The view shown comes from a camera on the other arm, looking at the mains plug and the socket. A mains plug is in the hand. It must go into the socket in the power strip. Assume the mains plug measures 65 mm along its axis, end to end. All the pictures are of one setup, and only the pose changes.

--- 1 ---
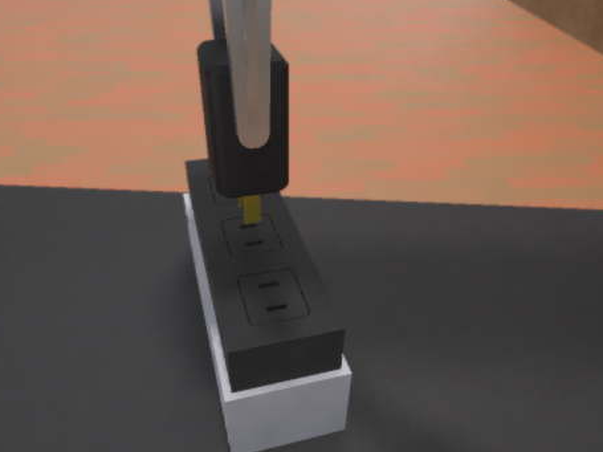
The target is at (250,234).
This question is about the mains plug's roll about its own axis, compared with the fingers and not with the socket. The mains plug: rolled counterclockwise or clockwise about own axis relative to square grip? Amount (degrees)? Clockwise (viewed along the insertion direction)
0.0 degrees
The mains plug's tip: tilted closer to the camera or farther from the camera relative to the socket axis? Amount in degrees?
0.0 degrees
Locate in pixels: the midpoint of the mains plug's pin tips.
(249,213)
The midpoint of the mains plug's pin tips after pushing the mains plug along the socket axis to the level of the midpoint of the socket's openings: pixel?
(250,234)

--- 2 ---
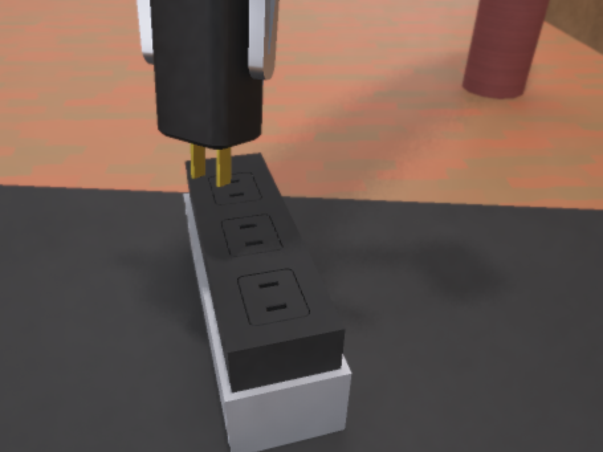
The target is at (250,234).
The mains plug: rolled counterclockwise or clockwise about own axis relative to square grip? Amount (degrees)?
clockwise, 14.1 degrees
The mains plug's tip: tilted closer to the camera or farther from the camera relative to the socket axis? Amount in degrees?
closer, 9.8 degrees
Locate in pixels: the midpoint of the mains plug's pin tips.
(211,181)
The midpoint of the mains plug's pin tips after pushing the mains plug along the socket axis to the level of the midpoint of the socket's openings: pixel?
(217,242)

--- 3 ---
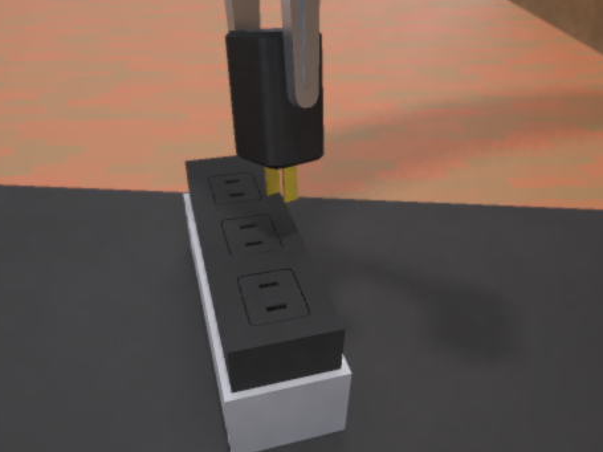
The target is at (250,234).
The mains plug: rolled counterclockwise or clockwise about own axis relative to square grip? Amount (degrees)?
0.0 degrees
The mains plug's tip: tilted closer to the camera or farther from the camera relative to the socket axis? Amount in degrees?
closer, 12.5 degrees
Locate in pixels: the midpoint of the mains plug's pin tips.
(281,197)
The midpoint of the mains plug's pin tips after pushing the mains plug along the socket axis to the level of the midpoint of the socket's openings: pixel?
(282,222)
